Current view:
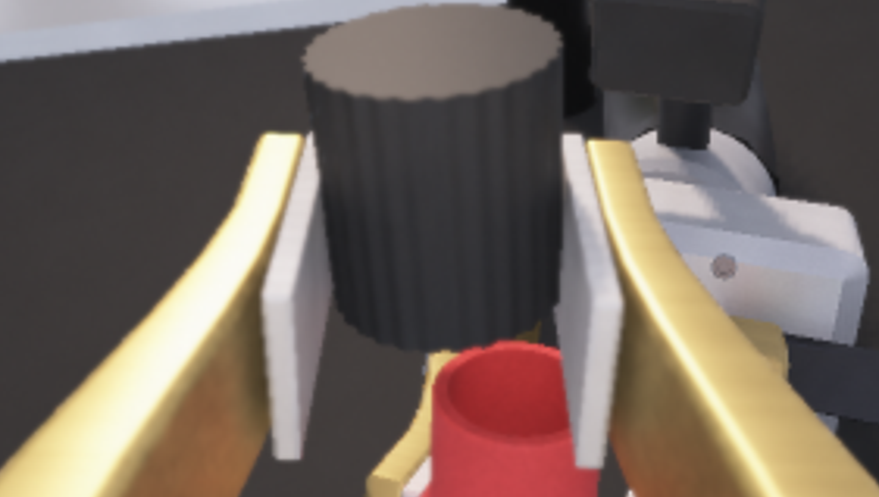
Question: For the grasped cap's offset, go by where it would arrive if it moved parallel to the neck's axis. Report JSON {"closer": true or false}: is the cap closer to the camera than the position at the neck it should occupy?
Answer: {"closer": false}

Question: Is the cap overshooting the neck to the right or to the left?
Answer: left

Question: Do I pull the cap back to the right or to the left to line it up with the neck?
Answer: right

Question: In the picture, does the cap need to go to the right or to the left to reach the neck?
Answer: It needs to go to the right.

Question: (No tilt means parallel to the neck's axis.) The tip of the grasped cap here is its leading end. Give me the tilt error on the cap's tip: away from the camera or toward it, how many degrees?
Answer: Away from the camera, 2°

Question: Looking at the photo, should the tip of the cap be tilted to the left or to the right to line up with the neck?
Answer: To the left.

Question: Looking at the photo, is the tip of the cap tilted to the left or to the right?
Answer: To the right.

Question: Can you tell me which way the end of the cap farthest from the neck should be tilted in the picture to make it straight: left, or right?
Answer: Right
